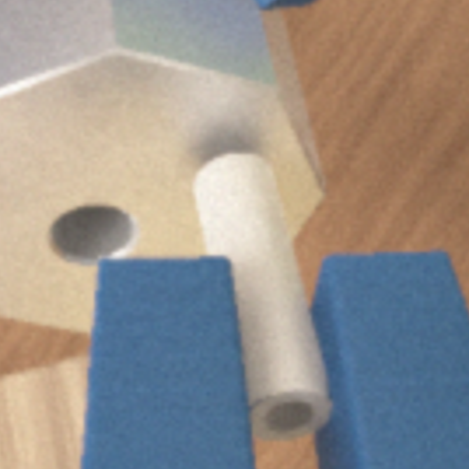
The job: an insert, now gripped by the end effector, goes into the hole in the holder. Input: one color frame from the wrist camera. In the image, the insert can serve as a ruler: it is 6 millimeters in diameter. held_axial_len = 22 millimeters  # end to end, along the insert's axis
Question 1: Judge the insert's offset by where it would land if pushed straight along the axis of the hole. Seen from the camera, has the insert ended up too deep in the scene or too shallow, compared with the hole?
Too shallow

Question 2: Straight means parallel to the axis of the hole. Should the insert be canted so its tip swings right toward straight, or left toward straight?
Right

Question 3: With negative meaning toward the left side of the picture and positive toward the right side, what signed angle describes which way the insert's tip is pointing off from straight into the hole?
-2°

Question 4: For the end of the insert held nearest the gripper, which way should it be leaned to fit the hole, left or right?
left

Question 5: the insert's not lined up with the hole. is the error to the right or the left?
to the right

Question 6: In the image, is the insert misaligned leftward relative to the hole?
No

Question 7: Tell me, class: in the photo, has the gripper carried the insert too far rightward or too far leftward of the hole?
It has carried it too far rightward.
